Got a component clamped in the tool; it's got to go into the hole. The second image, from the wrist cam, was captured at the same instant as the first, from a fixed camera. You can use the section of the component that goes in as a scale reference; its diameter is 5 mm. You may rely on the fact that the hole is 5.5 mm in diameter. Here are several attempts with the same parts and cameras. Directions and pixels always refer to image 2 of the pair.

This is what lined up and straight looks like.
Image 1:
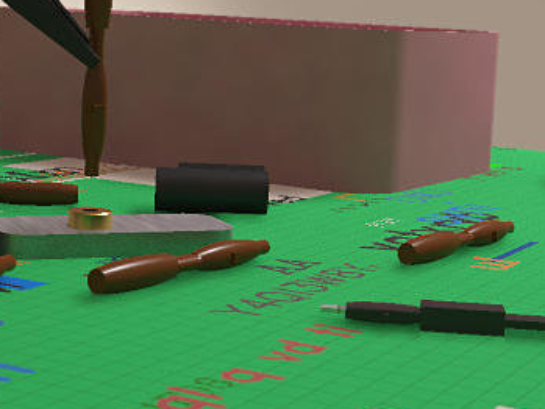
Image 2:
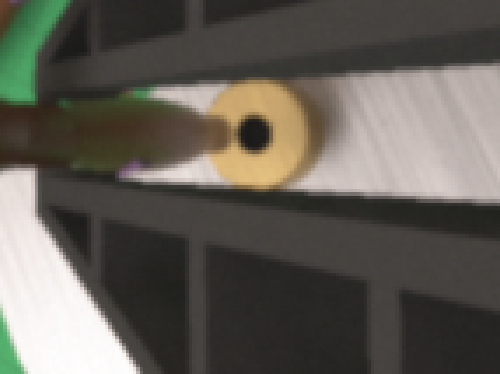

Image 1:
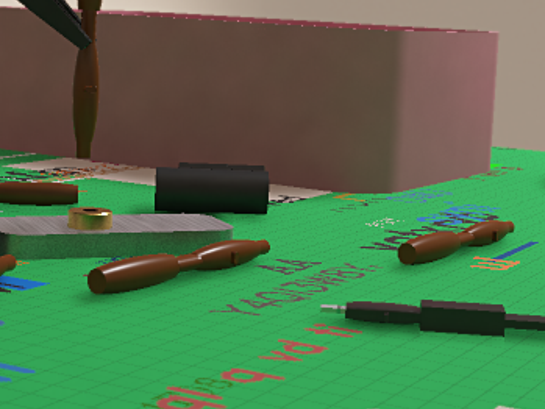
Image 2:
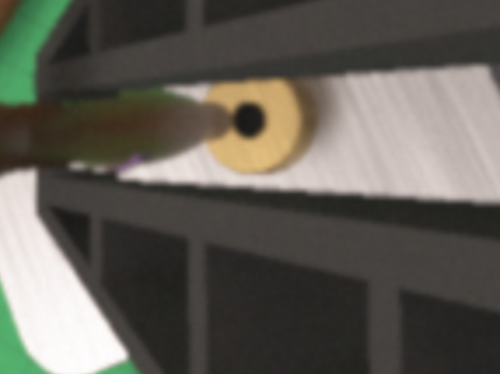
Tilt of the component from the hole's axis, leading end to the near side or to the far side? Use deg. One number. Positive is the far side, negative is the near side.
+0.3
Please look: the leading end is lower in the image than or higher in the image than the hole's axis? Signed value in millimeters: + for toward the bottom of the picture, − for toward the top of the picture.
+0.2
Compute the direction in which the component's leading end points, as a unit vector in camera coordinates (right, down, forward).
[0.59, -0.02, 0.81]

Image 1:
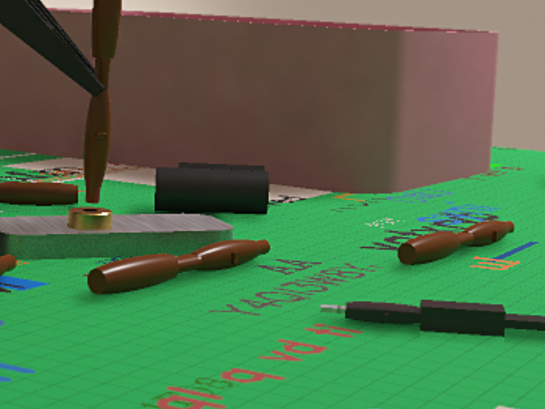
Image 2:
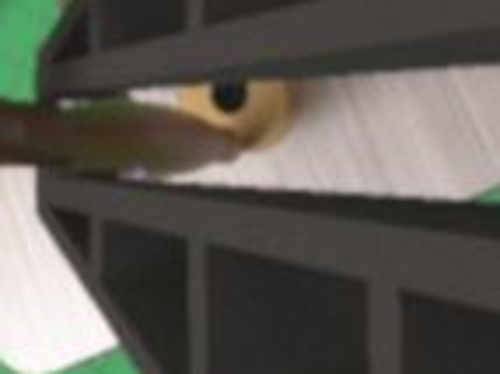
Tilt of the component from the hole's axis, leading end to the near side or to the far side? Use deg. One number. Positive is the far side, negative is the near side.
-2.1
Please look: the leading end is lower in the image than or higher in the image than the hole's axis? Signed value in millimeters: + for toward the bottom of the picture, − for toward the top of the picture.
+6.6
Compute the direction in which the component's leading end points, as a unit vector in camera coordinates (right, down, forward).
[0.62, 0.05, 0.78]

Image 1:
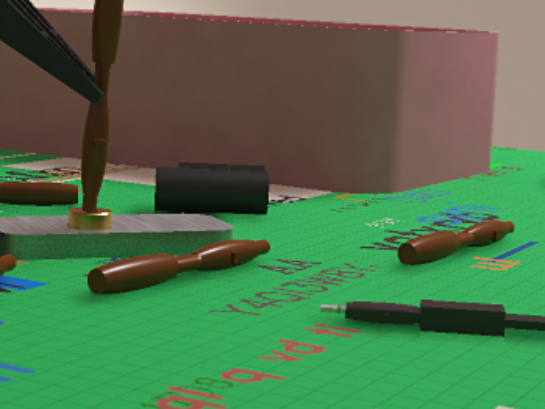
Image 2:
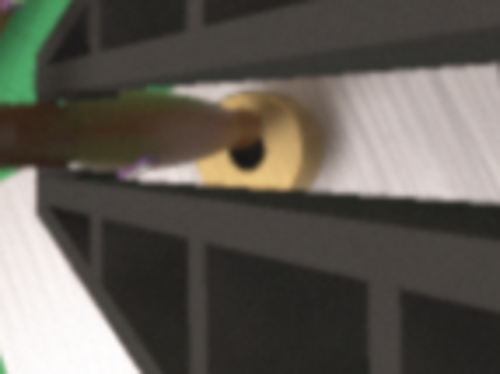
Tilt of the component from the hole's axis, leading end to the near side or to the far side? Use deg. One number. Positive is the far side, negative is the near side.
-3.2
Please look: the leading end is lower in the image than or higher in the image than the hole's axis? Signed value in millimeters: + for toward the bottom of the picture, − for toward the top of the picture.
-3.0
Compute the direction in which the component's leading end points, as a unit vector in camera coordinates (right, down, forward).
[0.67, 0.00, 0.74]

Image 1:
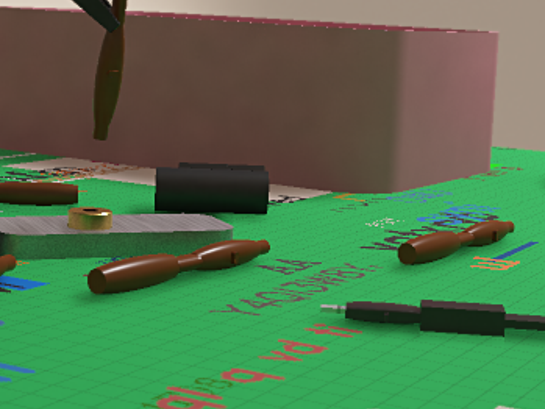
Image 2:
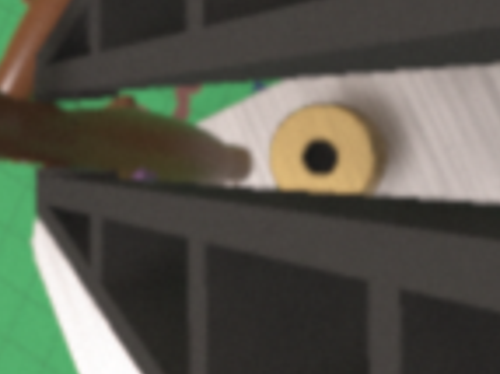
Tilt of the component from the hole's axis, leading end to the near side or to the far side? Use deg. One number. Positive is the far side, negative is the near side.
-6.3
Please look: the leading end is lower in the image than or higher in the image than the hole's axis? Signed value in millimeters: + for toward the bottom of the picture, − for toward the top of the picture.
+0.5
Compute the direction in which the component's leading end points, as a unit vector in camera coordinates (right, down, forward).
[0.65, 0.11, 0.75]
